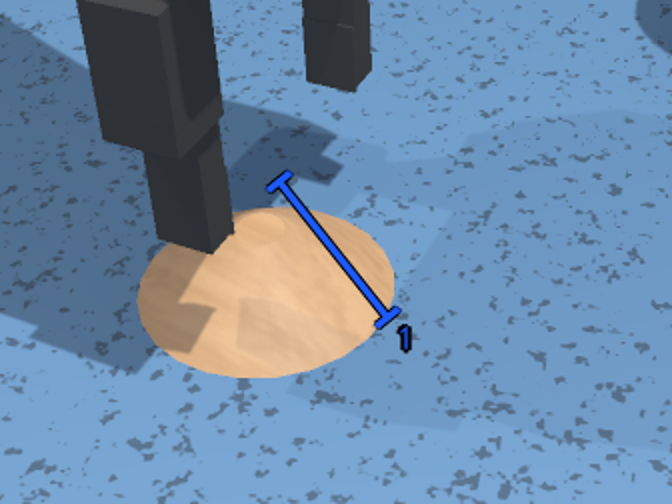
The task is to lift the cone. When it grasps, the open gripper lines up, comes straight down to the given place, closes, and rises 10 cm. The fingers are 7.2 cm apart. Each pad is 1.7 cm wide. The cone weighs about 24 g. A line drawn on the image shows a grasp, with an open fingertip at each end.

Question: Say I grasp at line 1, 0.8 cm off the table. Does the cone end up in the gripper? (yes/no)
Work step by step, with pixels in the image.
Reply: Open fingertips: [279, 181] and [387, 317]
Way in: clear.
The fingers overlap it by 1.0 cm from their tips.
They meet a corner or a slope.
That's too steep for friction to hold.
Answer: no
